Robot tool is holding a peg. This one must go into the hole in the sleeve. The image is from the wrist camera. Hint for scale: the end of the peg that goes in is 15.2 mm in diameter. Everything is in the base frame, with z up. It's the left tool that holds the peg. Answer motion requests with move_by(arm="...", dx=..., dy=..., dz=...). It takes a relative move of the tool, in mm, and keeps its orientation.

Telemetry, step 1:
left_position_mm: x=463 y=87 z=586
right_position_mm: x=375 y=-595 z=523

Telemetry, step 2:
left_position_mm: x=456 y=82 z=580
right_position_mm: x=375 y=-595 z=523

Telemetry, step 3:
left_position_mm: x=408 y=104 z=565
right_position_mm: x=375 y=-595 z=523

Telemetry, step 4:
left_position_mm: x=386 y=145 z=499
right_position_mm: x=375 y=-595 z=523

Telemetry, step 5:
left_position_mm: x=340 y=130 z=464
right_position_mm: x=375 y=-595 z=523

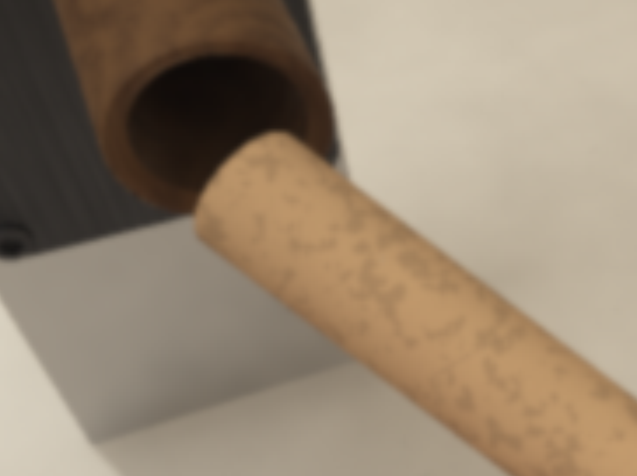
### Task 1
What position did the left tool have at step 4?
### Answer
x=386 y=145 z=499
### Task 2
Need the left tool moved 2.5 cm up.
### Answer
move_by(arm="left", dx=0, dy=0, dz=25)
